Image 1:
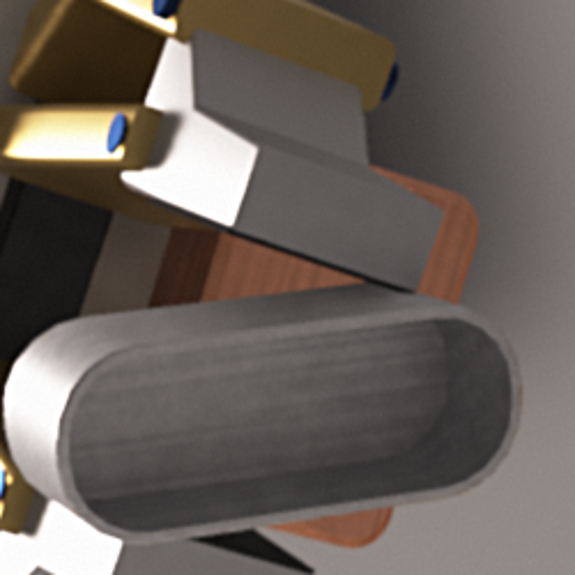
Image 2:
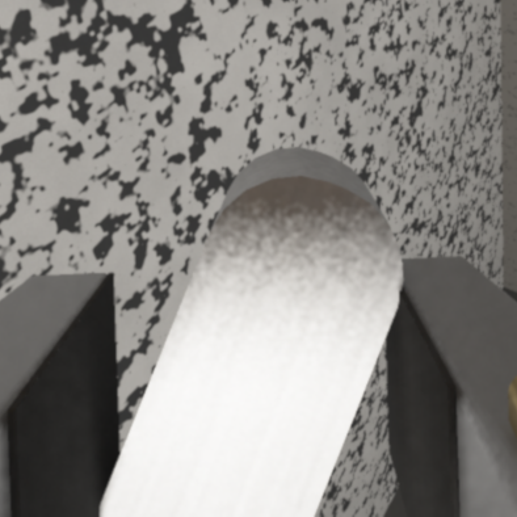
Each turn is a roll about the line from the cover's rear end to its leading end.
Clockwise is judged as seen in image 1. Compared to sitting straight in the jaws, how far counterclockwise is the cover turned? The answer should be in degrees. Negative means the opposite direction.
23.7
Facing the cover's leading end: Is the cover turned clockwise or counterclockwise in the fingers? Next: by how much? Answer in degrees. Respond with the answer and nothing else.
counterclockwise, 23.7°
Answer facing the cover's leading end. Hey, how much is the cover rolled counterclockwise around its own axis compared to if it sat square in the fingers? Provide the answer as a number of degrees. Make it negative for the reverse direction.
23.7
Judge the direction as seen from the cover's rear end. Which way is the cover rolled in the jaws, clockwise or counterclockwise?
clockwise
